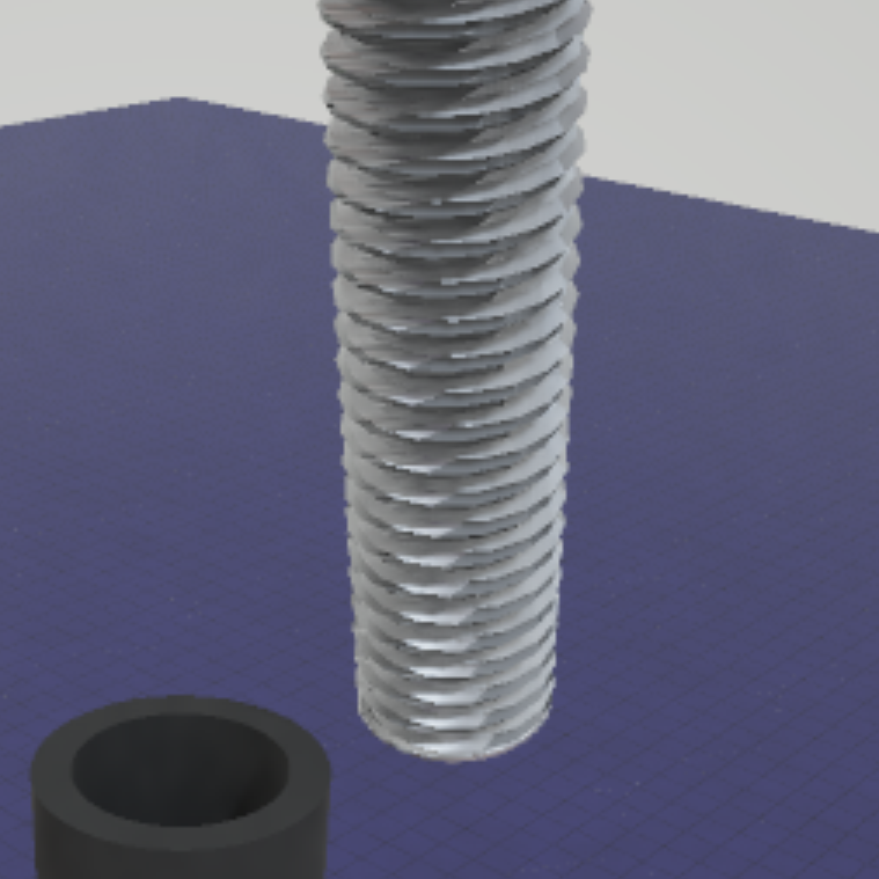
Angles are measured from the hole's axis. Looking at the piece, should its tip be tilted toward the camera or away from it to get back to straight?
toward
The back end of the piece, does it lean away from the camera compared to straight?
No
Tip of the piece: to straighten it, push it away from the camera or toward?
Toward
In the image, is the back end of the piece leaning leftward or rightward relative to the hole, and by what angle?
Leftward, 6°
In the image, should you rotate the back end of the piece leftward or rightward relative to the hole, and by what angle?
Rightward, 6°
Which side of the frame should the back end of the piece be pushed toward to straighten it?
Right
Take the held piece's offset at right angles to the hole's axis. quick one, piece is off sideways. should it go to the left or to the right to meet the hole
to the left
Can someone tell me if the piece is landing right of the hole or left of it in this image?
It's landing right of it.
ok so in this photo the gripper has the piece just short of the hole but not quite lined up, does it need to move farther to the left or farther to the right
farther to the left
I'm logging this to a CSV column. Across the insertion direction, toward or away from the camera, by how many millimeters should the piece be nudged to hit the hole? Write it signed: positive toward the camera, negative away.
4
